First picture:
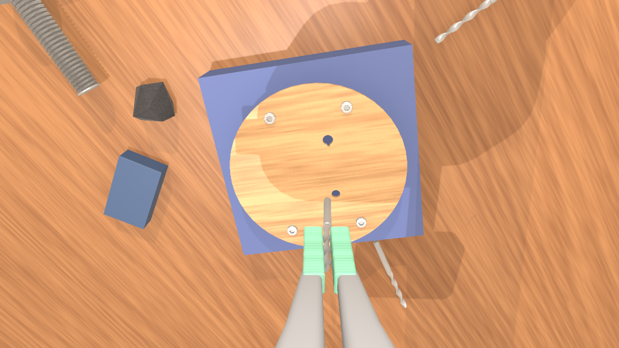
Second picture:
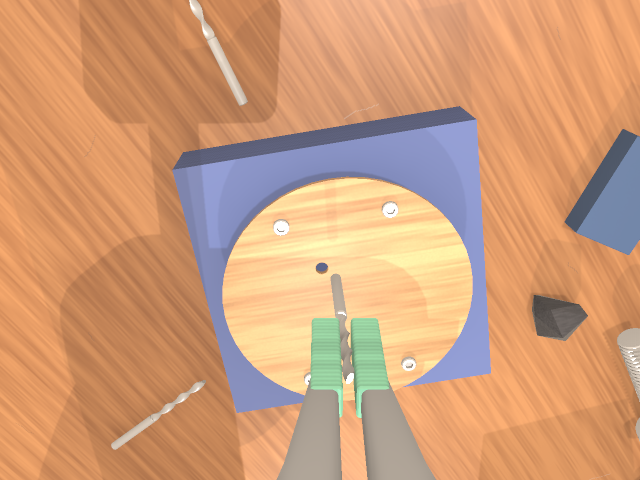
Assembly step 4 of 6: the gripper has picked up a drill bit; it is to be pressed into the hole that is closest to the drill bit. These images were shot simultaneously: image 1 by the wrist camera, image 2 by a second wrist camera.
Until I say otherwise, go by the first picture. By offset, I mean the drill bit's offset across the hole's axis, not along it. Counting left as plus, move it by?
-3.9 mm
